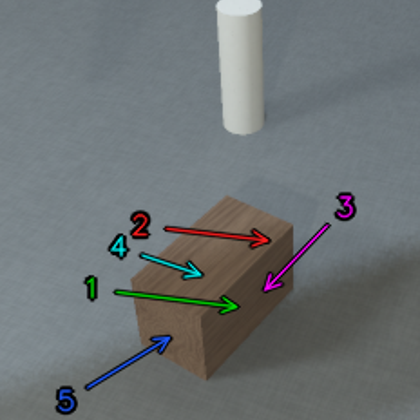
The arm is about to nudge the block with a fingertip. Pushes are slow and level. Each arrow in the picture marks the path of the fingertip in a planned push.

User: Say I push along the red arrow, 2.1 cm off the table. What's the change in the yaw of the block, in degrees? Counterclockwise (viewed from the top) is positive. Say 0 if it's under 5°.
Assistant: -34
